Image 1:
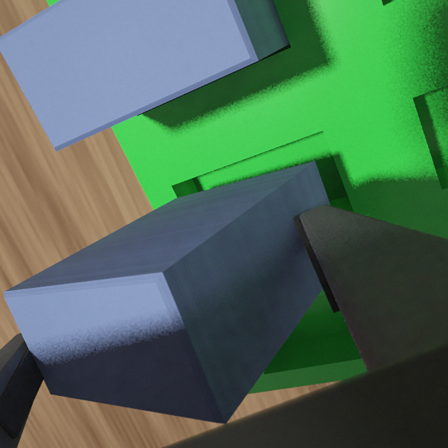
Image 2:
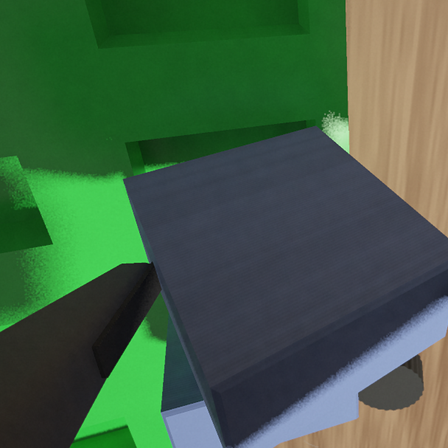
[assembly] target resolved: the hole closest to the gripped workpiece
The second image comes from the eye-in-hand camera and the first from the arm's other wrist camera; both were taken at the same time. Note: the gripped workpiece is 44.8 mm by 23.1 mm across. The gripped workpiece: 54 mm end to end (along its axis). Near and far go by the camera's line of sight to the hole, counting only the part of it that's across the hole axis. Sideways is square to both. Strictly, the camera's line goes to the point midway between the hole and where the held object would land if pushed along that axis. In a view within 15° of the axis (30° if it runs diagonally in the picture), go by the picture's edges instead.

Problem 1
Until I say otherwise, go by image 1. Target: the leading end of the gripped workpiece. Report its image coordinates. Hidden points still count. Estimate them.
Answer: (254, 221)
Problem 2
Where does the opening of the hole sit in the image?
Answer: (259, 199)
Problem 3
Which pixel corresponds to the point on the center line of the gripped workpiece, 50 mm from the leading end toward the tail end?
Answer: (110, 335)
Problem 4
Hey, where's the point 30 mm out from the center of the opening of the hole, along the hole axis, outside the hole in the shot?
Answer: (234, 252)
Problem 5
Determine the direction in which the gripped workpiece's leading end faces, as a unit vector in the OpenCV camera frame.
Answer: [0.53, -0.32, 0.78]
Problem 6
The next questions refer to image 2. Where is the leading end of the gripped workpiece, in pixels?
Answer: (234, 188)
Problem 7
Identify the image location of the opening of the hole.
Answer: (232, 173)
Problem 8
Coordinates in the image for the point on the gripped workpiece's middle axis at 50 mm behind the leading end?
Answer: (345, 340)
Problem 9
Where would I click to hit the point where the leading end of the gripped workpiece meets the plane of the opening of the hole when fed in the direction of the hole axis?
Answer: (231, 167)
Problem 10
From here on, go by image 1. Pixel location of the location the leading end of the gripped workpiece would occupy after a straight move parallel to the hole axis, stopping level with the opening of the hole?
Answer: (261, 204)
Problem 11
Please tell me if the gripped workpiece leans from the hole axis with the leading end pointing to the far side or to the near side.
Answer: near side
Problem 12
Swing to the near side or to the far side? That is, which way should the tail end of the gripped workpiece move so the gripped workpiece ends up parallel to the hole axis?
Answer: near side
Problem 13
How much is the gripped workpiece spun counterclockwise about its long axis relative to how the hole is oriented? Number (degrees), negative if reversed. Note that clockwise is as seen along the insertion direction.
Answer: 0
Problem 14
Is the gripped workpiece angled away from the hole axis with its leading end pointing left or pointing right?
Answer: right
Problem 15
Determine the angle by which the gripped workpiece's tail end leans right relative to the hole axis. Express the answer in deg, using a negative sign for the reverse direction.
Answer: -17
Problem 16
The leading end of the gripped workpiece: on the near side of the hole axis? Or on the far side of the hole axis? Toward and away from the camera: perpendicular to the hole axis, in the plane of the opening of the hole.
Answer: far side
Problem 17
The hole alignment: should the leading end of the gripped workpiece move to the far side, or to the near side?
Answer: near side
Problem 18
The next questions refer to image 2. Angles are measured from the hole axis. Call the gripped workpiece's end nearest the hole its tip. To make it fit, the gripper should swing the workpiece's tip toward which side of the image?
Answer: Right
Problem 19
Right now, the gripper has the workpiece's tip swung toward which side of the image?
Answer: Left
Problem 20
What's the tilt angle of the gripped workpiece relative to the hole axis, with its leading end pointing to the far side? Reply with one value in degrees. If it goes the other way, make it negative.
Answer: -7
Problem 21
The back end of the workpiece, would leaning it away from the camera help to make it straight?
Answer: No
